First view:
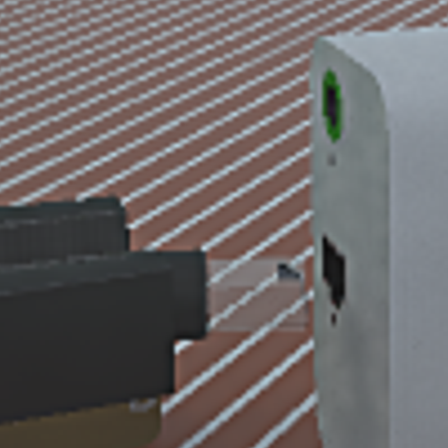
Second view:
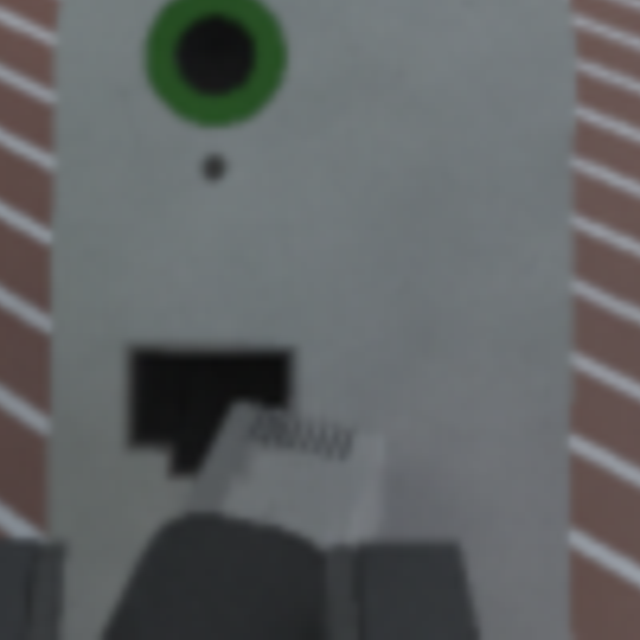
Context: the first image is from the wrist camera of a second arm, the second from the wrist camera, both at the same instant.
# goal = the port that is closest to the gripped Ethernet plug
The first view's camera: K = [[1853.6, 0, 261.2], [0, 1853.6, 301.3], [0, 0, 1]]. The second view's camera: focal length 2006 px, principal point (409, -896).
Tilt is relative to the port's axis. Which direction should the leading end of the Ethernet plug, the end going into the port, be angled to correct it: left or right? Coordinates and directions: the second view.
left

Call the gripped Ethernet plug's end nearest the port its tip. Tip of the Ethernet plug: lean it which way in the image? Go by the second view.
Left

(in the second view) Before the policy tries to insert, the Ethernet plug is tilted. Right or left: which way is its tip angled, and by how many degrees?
Right, 13 degrees

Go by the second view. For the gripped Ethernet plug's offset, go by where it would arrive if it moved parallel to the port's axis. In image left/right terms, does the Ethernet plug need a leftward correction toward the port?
Yes

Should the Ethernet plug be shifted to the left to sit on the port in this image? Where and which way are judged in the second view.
Yes
